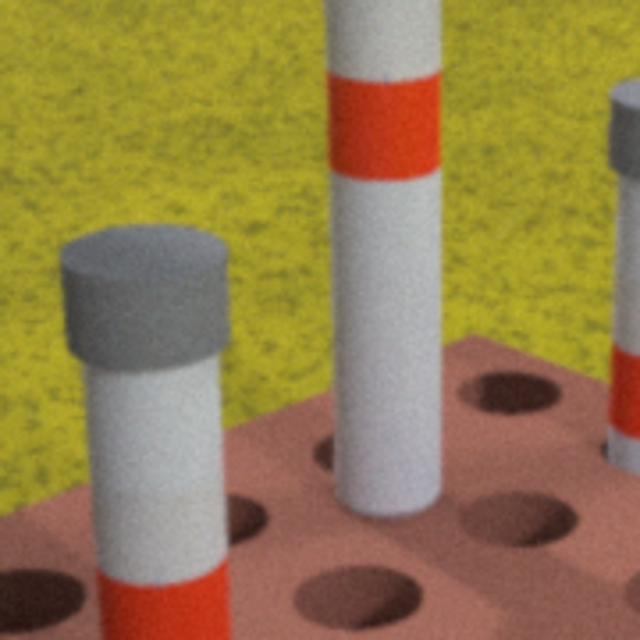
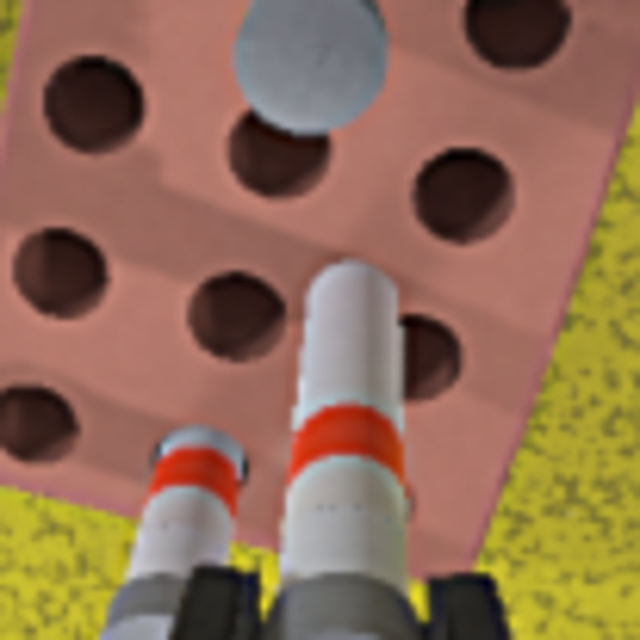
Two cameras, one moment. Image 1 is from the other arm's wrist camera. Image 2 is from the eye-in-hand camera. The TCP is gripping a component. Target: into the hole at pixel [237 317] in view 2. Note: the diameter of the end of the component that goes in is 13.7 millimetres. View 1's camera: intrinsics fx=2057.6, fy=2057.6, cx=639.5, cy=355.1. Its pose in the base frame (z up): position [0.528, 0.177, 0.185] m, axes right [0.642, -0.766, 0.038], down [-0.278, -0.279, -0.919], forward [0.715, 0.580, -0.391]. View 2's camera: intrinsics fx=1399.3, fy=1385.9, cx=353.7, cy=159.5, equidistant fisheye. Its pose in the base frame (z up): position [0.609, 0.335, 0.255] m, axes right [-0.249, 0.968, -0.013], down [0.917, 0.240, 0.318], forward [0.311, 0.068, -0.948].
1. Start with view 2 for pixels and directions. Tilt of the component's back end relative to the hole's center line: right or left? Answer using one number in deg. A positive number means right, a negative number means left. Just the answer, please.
0.0
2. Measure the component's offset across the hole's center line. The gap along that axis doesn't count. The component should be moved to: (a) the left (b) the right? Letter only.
a
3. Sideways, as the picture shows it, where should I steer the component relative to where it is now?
Further left
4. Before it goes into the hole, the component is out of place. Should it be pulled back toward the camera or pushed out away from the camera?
Pushed out
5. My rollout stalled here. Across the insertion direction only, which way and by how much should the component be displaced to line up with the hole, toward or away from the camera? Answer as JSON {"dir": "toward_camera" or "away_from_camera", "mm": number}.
{"dir": "away_from_camera", "mm": 5.5}
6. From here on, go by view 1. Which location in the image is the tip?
[388, 496]
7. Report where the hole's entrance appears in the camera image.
[518, 518]
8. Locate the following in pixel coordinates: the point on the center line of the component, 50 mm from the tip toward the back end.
[384, 131]
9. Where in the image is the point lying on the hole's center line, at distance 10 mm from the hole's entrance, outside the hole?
[520, 449]
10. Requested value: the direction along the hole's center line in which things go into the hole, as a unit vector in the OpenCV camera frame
[-0.04, 0.92, 0.39]
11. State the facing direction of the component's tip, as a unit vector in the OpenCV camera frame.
[-0.04, 0.92, 0.39]
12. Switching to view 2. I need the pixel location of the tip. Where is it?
[353, 300]
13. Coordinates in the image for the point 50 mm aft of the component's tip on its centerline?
[347, 469]
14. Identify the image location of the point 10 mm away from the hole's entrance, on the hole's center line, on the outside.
[231, 346]
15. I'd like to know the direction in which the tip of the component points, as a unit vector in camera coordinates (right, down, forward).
[0.01, -0.32, 0.95]
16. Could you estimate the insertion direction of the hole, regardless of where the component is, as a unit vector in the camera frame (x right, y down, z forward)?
[0.01, -0.32, 0.95]
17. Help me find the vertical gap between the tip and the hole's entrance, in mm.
0.1 mm
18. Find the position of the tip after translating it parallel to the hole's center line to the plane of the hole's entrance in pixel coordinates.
[353, 299]
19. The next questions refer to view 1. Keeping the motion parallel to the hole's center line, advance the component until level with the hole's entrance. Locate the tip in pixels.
[388, 497]
